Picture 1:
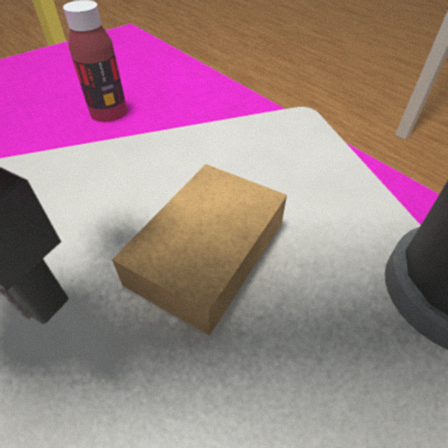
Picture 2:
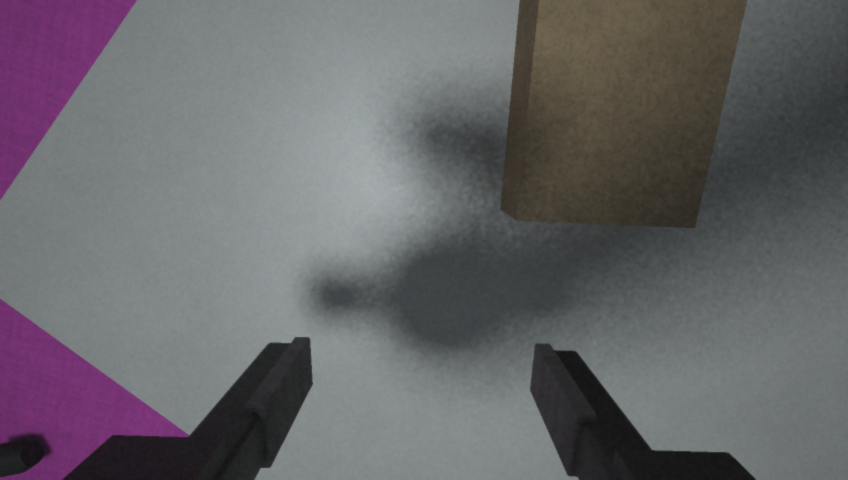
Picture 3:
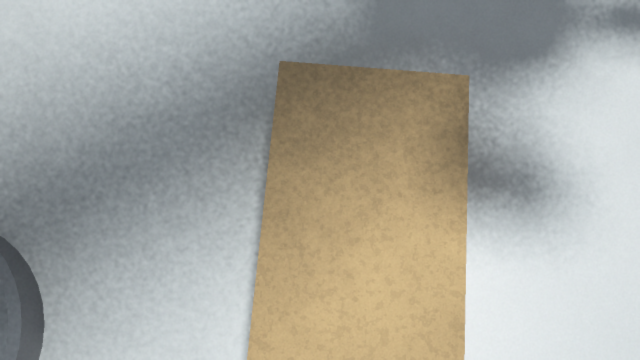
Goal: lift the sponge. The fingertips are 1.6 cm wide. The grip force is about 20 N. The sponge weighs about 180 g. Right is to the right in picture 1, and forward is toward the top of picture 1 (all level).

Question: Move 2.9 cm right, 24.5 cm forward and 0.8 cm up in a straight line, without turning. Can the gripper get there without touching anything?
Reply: No
